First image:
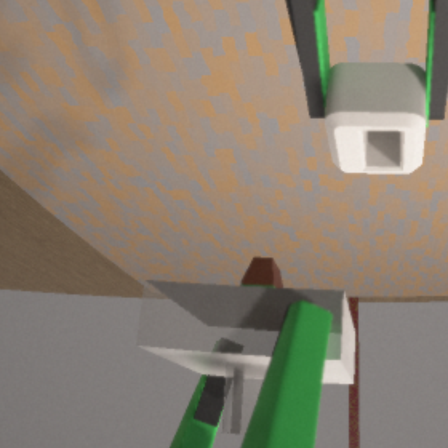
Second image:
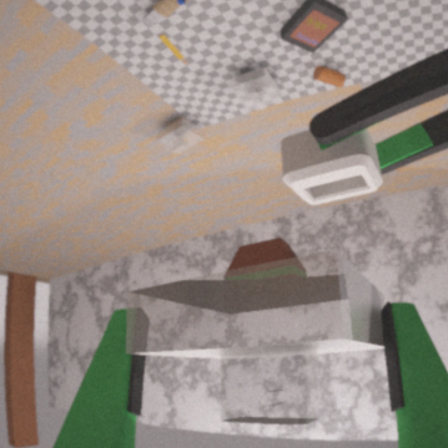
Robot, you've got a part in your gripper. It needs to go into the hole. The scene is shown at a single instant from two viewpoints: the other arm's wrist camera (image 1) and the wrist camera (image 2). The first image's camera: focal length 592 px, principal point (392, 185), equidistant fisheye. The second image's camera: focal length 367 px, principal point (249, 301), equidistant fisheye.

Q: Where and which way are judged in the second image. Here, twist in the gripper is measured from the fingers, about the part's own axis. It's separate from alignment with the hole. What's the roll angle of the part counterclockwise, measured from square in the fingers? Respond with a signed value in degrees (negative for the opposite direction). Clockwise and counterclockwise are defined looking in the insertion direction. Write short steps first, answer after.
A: Across its leading end, its midline runs from (244, 248) to (283, 240)
Square in the fingers, that would run from (240, 245) to (286, 243)
So it's rolled about 28° counterclockwise
Answer: 28
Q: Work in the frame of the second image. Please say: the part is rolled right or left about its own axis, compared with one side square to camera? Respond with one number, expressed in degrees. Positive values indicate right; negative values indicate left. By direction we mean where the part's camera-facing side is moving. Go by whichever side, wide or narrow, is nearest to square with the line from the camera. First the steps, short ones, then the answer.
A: Across its leading end, its midline runs from (244, 248) to (283, 240)
Square to the camera, that would run from (240, 245) to (286, 243)
So it's rolled about 28° left
Answer: -28
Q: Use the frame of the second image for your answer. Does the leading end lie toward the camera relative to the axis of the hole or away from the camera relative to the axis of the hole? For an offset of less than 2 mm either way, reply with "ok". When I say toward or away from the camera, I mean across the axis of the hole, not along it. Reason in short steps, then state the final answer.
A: The second image: leading end at (263, 244), hole at (336, 188)
The first image: leading end at (267, 264), hole at (382, 152)
Let g be the gap along the axis, d the offset away from the second image's camera, and s the offset to the right in the second image
s ≈ -21.7 mm
In the second image it looks 11.5 mm out along the axis: 0.89 g + 0.46 d + 0.05 s = 11.5
In the first image it looks -27.9 mm across the axis (right is positive): 0.94 d + 0.34 s = -27.9
Solving: g = 25.4 mm, d = -21.8 mm
Answer: toward
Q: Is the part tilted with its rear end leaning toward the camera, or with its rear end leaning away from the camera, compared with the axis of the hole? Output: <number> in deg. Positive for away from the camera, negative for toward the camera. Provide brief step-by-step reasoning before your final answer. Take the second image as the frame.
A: If it were straight, the part would be seen about 70° from end-on
It's seen about 70° from end-on
Its rear end leans 70 - 70 = 0°
Answer: 0
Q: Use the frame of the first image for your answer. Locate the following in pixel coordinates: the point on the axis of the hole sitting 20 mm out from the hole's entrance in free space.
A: (379, 229)
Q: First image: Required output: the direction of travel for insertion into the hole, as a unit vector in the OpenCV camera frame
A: [0.02, -0.91, 0.41]
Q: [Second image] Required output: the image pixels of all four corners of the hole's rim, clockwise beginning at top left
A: (303, 190), (361, 175), (368, 187), (313, 200)
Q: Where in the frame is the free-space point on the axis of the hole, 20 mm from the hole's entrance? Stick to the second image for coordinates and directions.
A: (343, 246)
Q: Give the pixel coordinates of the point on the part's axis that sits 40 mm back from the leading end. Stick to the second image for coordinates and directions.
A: (269, 409)
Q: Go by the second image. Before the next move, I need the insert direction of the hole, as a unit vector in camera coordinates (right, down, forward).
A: [-0.02, -0.98, 0.19]
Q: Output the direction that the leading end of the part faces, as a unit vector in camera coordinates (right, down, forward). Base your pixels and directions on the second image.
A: [-0.03, -0.98, 0.19]
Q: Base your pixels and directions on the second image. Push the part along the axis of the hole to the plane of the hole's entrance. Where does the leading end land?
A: (259, 158)
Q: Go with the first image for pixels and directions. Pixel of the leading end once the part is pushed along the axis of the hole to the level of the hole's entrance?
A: (276, 171)
